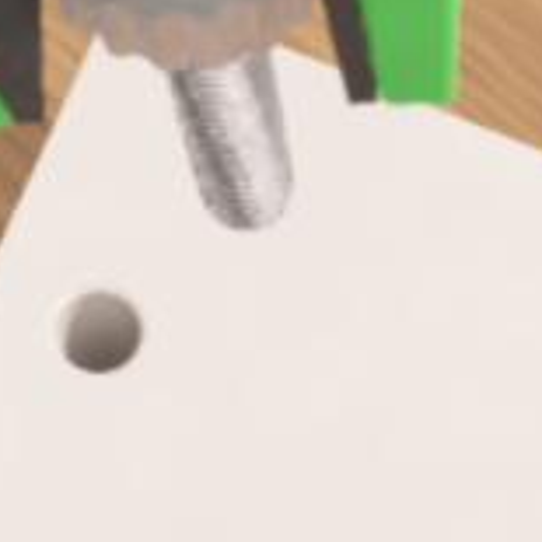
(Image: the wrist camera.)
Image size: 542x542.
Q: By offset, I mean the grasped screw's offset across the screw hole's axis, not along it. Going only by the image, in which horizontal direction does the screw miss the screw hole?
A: Rightward
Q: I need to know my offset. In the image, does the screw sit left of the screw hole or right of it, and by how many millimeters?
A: Right of it, 16.8 mm
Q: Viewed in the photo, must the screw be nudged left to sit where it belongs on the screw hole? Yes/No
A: Yes
